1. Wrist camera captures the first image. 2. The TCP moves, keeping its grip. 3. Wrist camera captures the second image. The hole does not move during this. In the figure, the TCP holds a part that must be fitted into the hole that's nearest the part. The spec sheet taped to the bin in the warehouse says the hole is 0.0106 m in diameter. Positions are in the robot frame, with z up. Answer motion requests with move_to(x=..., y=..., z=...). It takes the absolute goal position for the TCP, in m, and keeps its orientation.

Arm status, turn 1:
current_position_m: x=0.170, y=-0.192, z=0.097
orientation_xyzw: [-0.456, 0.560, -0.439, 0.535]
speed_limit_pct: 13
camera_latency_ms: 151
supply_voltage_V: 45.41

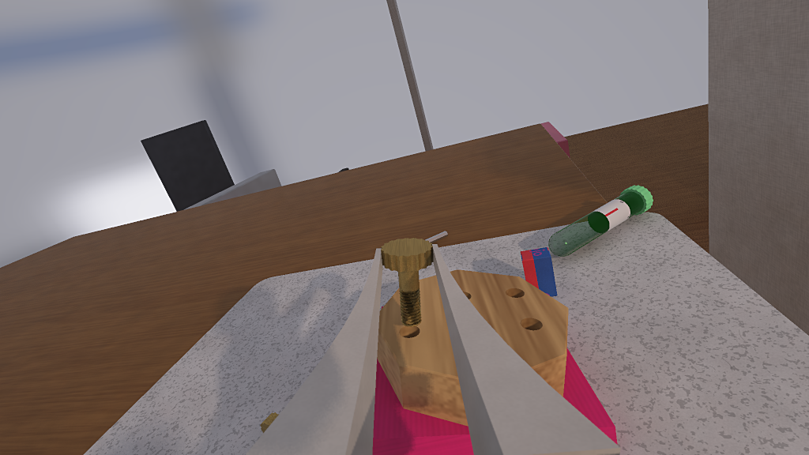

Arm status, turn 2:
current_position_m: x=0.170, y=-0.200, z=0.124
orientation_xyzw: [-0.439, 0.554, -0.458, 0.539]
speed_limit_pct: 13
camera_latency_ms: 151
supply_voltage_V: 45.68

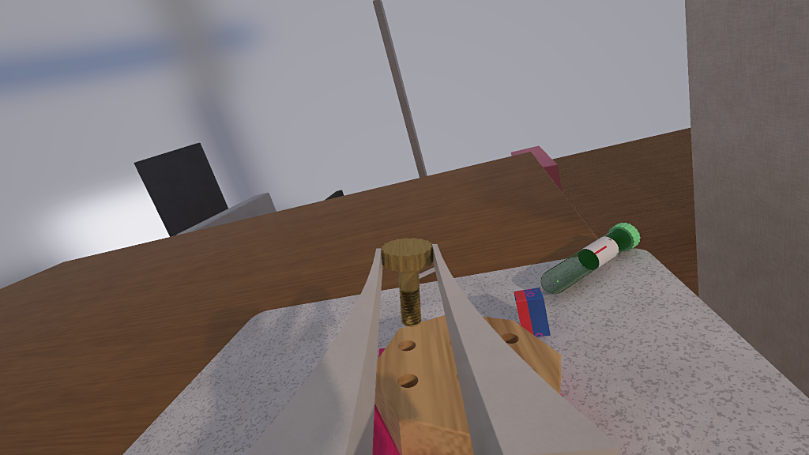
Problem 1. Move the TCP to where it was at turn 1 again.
move_to(x=0.170, y=-0.192, z=0.097)
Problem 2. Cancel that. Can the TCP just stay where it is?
move_to(x=0.170, y=-0.200, z=0.124)
